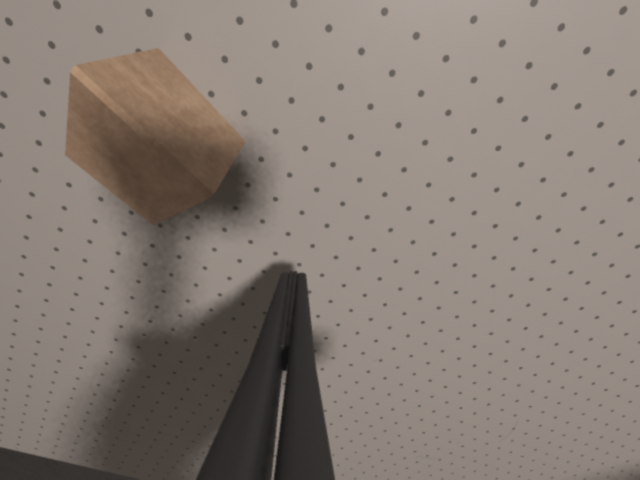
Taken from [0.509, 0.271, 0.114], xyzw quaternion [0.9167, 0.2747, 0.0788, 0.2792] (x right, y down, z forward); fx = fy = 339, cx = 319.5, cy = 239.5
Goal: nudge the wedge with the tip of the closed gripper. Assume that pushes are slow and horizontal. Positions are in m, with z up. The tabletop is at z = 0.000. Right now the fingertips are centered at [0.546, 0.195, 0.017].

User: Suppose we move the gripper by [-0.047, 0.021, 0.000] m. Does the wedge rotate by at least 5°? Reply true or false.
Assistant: true

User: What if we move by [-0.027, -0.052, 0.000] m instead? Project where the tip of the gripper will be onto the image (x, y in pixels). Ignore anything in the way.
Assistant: [176, 333]
